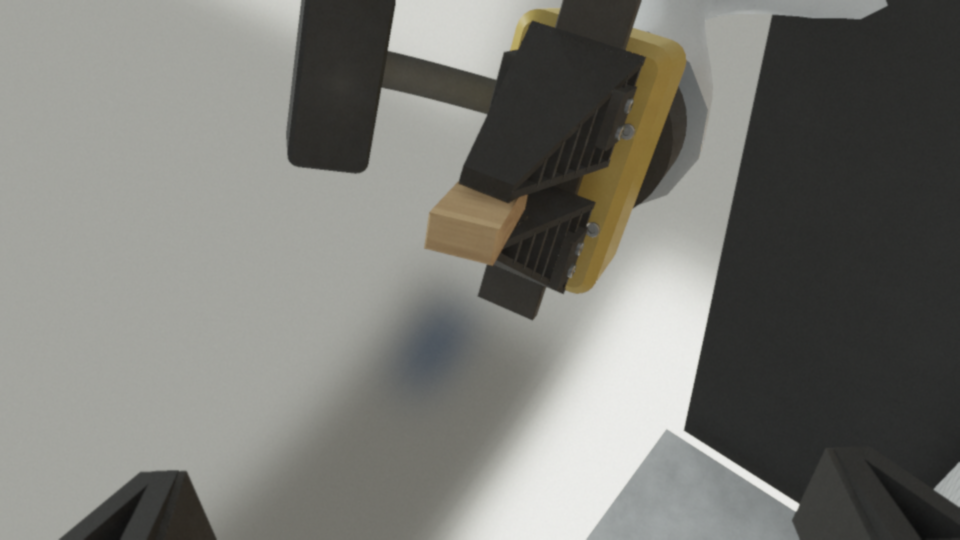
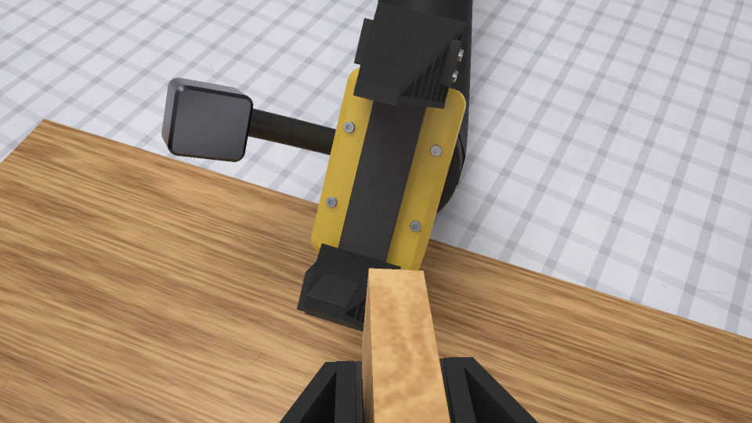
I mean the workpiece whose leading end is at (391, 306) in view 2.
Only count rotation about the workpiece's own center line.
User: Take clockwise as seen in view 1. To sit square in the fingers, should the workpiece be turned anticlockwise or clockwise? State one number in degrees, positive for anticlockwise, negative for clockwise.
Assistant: -5
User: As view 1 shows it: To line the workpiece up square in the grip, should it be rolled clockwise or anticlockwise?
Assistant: clockwise
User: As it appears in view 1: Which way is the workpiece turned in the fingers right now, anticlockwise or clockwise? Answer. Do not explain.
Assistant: anticlockwise
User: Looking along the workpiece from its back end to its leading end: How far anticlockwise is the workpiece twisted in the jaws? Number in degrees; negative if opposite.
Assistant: -5
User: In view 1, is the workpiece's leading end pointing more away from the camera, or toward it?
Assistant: toward
